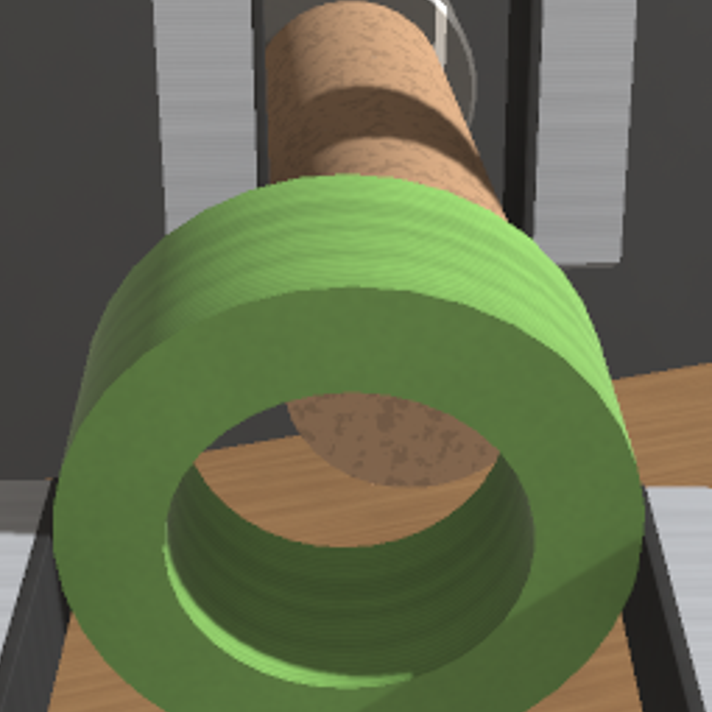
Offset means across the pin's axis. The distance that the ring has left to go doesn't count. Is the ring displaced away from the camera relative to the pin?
No

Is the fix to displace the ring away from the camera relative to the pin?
Yes

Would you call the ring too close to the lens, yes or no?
Yes

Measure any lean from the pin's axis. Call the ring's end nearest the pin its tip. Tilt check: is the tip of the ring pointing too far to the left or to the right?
right

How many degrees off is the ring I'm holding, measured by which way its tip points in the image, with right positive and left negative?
4°

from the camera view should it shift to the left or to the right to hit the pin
to the right
